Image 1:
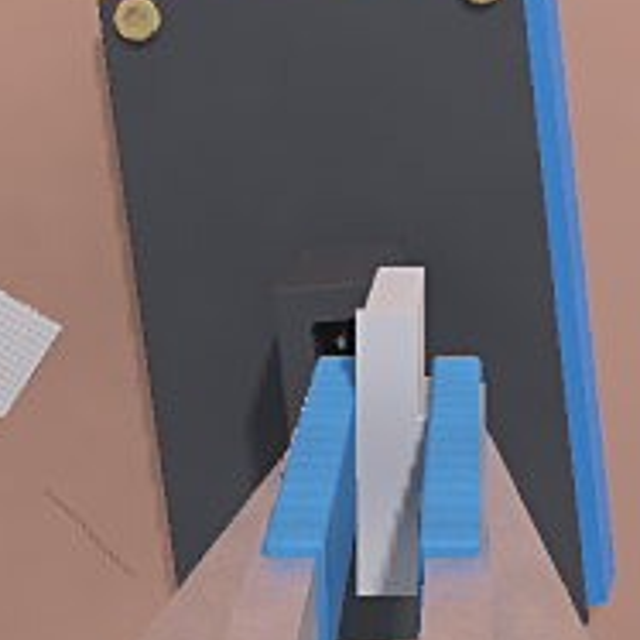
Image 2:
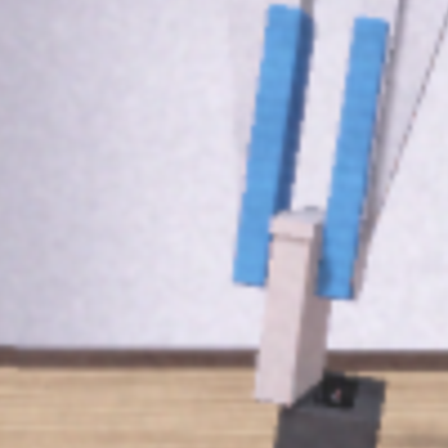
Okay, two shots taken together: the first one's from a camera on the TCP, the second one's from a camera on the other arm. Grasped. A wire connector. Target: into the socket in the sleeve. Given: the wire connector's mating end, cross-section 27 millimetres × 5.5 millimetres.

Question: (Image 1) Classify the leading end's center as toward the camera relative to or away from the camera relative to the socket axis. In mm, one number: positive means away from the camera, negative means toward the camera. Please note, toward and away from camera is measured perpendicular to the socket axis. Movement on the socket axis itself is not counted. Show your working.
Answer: Image 1: leading end at x=401, y=379, socket at x=349, y=434
Image 2: leading end at x=289, y=389, socket at x=336, y=391
Let g be the gap along the axis, d the offset away from image 1's camera, and s the offset to the right in image 1
s ≈ 3.9 mm
In image 1 it looks -7.7 mm out along the axis: 0.34 g + 0.94 d - 0.03 s = -7.7
In image 2 it looks -0.8 mm out along the axis: 0.98 g + 0.16 d + 0.07 s = -0.8
Solving: g = 0.2 mm, d = -8.2 mm
Answer: -8.2

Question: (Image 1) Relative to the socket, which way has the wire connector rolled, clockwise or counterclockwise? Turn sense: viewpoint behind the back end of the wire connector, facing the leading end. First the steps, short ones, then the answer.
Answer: Across its leading end, its midline runs from x=378, y=379 to x=425, y=379
Matched to the socket, that would run from x=378, y=382 to x=425, y=377
So it's rolled about 6° clockwise
Answer: clockwise
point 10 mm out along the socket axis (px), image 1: x=339, y=464
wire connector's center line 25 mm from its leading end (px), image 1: x=387, y=454
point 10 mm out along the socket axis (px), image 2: x=346, y=325
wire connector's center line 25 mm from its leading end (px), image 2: x=310, y=218
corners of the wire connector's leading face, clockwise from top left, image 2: x=252, y=400, x=288, y=373, x=322, y=378, x=290, y=407
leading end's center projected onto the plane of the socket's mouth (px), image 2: x=288, y=390
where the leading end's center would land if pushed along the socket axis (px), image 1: x=401, y=379

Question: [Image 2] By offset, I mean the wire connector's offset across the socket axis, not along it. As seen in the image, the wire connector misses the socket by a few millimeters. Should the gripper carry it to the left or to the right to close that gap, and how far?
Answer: To the right, 7.1 mm

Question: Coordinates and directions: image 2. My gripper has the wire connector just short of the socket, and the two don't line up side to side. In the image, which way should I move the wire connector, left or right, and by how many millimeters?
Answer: Right, 7.1 mm
